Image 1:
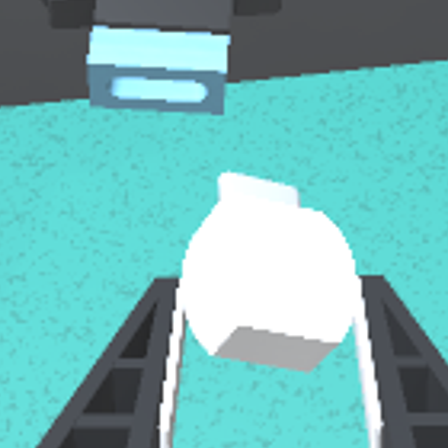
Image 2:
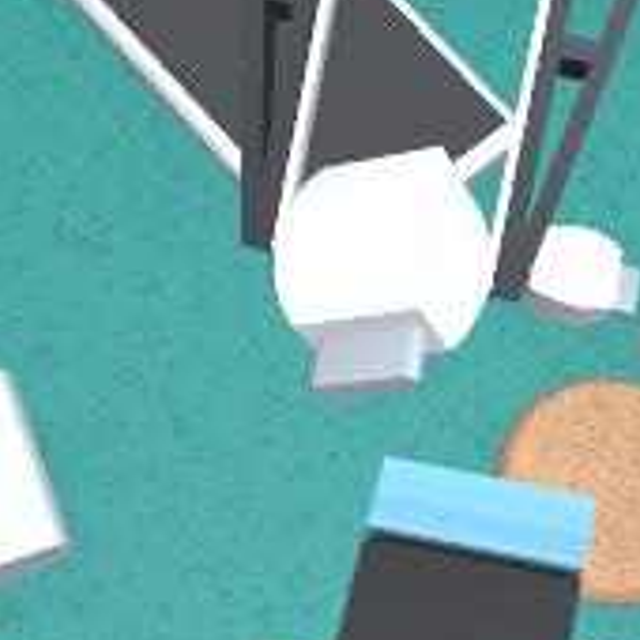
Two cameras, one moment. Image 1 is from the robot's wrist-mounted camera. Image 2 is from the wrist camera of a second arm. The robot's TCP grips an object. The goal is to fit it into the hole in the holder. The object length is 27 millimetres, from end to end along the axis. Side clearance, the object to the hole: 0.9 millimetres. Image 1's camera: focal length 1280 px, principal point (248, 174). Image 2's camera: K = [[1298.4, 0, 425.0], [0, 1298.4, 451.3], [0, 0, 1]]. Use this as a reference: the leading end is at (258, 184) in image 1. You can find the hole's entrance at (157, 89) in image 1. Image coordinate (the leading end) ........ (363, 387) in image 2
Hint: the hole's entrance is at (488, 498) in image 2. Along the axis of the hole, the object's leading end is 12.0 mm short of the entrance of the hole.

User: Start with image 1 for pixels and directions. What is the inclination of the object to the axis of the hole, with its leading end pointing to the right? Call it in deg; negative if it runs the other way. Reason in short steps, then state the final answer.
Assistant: Leading end at (258, 184)
20 mm back along its center line: (271, 304)
If it were straight, that would be at (255, 304)
The difference has a component of 16.0 px to the right
At about 7.55 px/mm, that's 16.0 / 7.55 = 2.1 mm
Its rear end leans asin(2.1 / 20) = 6° that way, so its leading end points to the left
Answer: -6

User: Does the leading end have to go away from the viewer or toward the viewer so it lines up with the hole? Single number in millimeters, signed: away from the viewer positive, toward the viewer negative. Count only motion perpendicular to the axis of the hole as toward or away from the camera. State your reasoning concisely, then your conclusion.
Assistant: Image 1: leading end at (258, 184), hole at (157, 89)
Image 2: leading end at (363, 387), hole at (488, 498)
Let g be the gap along the axis, d the offset away from image 1's camera, and s the offset to the right in image 1
s ≈ 15.3 mm
In image 1 it looks 11.9 mm out along the axis: 0.75 g + 0.66 d - 0.04 s = 11.9
In image 2 it looks 8.4 mm out along the axis: 0.91 g - 0.42 d - 0.03 s = 8.4
Solving: g = 12.1 mm, d = 5.2 mm
Answer: -5.2

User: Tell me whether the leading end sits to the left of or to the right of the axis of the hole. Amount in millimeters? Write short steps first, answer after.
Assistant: Leading end at (258, 184), hole at (157, 89)
Gap along the axis ≈ 12.0 mm
Pushed straight in, it lands at (260, 119)
Its miss has a component of 105.3 px to the right
Scale that way ≈ 6.87 px/mm
Offset = 105.3 / 6.87 = 15.3 mm
Answer: right, 15.3 mm

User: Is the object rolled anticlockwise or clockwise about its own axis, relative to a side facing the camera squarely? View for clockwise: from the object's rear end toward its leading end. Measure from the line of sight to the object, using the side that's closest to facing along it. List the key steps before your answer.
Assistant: Across its leading end, its midline runs from (221, 175) to (295, 192)
Square to the camera, that would run from (217, 188) to (299, 180)
So it's rolled about 30° clockwise
Answer: clockwise

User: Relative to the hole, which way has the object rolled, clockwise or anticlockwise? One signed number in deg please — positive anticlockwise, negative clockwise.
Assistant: -23

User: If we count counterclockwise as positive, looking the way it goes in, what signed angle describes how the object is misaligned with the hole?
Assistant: -23°

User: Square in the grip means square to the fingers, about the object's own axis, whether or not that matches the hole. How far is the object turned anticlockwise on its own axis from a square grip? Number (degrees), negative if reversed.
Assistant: -27
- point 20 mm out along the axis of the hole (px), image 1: (146, 201)
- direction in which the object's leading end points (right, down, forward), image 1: [-0.08, -0.79, 0.61]
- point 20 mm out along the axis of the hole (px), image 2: (527, 322)
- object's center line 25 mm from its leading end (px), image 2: (393, 193)
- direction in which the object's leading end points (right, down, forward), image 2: [-0.11, 0.89, -0.45]
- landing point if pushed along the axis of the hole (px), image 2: (334, 490)
